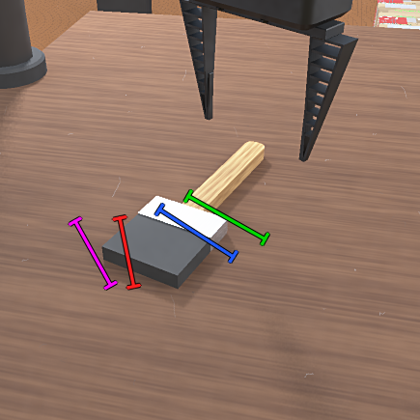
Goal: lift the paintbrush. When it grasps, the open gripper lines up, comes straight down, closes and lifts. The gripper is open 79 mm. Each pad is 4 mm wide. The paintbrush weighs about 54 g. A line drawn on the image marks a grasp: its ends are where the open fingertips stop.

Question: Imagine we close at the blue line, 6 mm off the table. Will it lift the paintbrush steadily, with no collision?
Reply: No
